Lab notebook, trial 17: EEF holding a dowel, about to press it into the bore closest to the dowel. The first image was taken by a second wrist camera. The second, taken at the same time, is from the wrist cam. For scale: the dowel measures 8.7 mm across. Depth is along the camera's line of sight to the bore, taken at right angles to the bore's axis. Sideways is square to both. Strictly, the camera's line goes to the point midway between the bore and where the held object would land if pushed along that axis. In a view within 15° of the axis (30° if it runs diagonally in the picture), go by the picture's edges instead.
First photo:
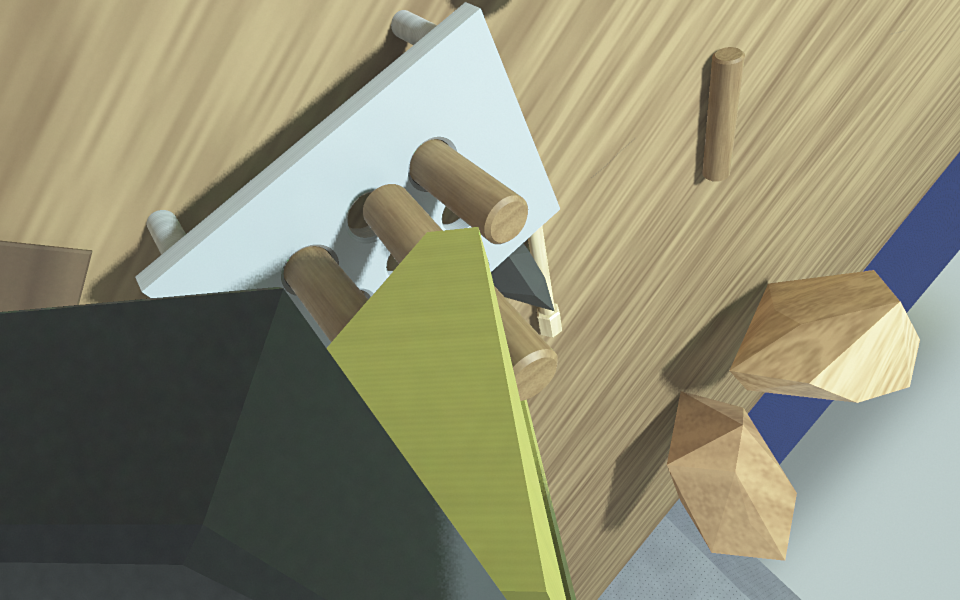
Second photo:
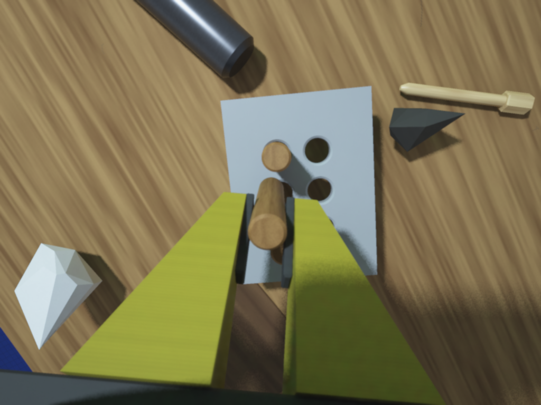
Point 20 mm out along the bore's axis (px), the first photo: [432, 275]
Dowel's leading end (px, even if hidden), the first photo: [384, 204]
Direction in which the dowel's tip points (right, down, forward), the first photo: [-0.51, -0.58, 0.63]
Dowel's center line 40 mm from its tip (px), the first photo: [514, 357]
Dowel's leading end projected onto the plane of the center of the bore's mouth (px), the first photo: [375, 196]
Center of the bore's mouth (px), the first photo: [373, 217]
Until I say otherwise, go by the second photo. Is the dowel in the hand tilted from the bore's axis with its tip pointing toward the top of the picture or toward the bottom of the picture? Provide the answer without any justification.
Up
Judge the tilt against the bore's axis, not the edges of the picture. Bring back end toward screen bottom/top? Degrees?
Toward screen top, 5°
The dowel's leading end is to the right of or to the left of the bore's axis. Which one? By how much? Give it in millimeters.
Left, 3 mm
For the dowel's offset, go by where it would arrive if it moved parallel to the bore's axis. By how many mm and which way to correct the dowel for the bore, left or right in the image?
3 mm right
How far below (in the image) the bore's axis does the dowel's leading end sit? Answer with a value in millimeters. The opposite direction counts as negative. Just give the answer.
-2
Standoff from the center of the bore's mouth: 3 mm
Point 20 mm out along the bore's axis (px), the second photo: [280, 204]
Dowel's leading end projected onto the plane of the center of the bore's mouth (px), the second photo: [271, 187]
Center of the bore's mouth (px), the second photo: [280, 194]
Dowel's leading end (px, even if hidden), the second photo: [271, 188]
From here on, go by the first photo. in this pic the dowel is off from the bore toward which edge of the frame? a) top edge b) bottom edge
a
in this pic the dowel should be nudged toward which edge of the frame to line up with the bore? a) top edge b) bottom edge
b
